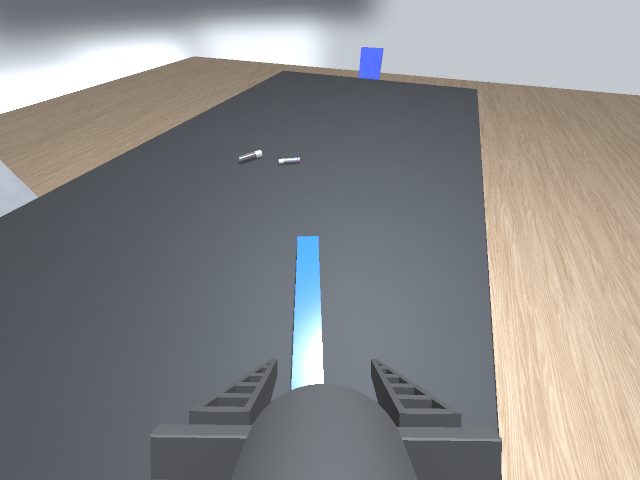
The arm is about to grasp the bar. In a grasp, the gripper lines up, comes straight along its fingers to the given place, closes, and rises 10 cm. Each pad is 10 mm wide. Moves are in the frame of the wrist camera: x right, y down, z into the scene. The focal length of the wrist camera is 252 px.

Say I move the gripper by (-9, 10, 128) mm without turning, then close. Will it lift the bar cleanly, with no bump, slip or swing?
Yes

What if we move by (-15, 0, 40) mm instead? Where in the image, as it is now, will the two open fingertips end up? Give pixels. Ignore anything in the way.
(266, 340) and (340, 340)

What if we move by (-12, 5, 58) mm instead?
(274, 336) and (342, 337)

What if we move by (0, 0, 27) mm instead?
(284, 347) and (363, 347)

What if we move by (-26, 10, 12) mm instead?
(240, 373) and (326, 373)
